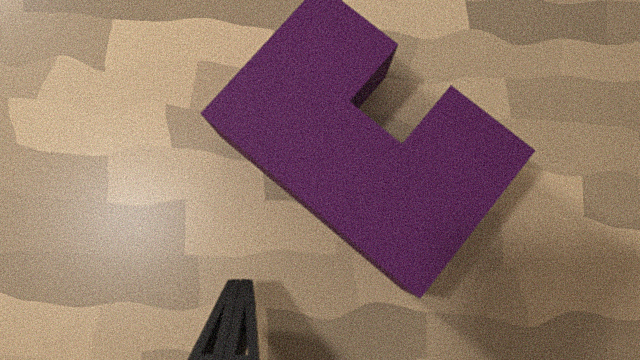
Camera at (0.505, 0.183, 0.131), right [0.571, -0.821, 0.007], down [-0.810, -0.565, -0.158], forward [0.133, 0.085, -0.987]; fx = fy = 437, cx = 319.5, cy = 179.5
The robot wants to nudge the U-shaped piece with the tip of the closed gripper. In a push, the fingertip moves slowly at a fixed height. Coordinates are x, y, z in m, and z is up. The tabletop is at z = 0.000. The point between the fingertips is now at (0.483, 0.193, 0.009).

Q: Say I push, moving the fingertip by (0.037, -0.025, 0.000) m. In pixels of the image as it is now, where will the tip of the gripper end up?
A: (392, 236)

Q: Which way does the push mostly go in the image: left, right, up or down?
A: right

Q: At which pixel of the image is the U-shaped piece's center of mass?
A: (359, 146)

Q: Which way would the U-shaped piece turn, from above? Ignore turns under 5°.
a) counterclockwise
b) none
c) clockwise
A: a

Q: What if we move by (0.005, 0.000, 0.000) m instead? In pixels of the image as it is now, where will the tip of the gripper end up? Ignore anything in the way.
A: (253, 278)

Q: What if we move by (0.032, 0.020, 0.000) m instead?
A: (254, 158)

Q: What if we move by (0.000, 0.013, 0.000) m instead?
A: (204, 266)

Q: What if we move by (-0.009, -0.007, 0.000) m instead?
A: (243, 339)

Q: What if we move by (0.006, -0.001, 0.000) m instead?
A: (257, 276)
